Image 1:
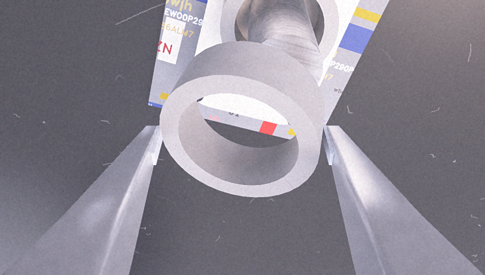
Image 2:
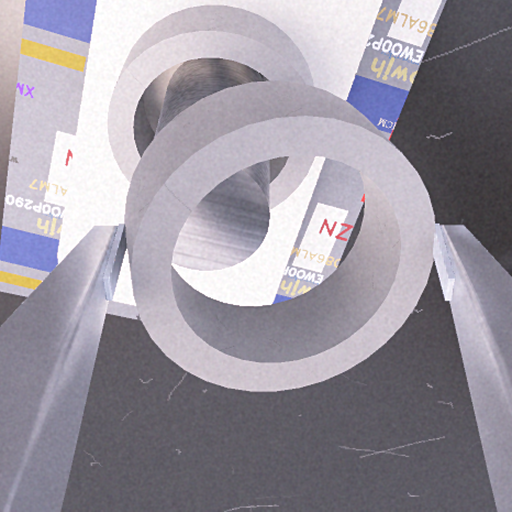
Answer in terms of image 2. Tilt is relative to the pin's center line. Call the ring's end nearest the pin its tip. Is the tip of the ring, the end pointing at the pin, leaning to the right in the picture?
No
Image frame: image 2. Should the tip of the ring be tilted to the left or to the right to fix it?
The tip should be tilted to the right.
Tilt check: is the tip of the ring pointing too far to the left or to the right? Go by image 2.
left
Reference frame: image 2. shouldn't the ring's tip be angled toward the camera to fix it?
yes
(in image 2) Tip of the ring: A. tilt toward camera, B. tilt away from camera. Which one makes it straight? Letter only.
A
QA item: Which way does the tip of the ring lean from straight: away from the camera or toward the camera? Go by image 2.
The tip leans 7° away from the camera.
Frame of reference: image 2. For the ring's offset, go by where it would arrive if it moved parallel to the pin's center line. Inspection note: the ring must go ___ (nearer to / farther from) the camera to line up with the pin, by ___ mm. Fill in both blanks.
Farther from, 8.2 mm
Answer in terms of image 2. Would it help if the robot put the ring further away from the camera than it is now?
Yes
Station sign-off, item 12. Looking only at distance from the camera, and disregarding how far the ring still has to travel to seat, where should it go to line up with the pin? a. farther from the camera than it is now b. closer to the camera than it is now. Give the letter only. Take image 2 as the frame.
a
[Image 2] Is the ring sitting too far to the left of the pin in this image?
No
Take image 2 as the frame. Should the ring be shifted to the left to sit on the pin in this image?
Yes
